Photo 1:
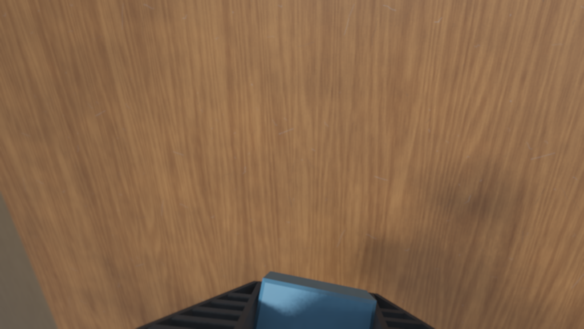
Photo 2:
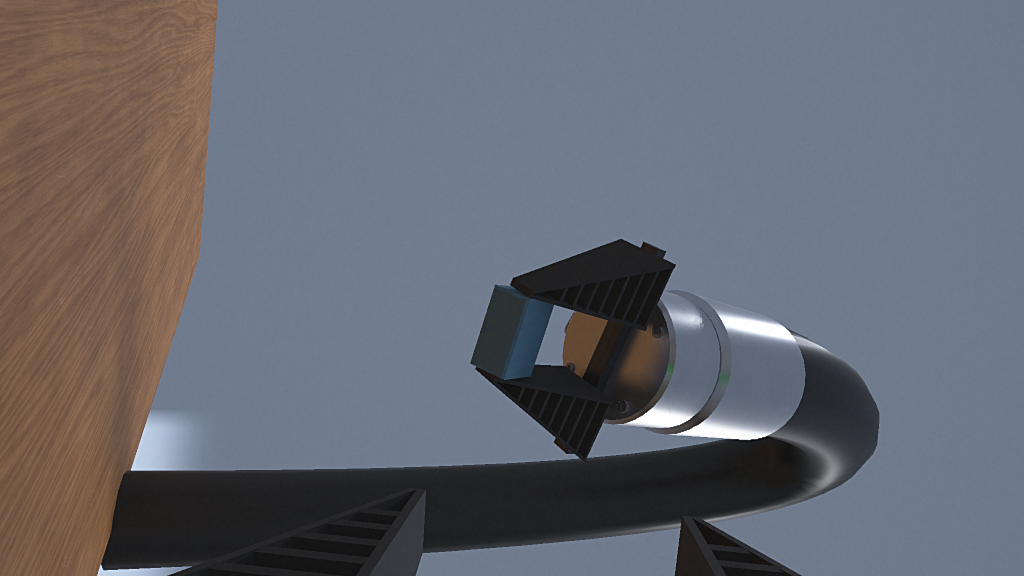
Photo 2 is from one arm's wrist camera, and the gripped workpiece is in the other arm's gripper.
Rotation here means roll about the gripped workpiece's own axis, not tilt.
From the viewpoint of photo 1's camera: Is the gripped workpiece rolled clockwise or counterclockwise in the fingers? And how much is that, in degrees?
Clockwise, 5 degrees
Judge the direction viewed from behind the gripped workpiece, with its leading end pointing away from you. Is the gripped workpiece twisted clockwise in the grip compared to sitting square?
Yes
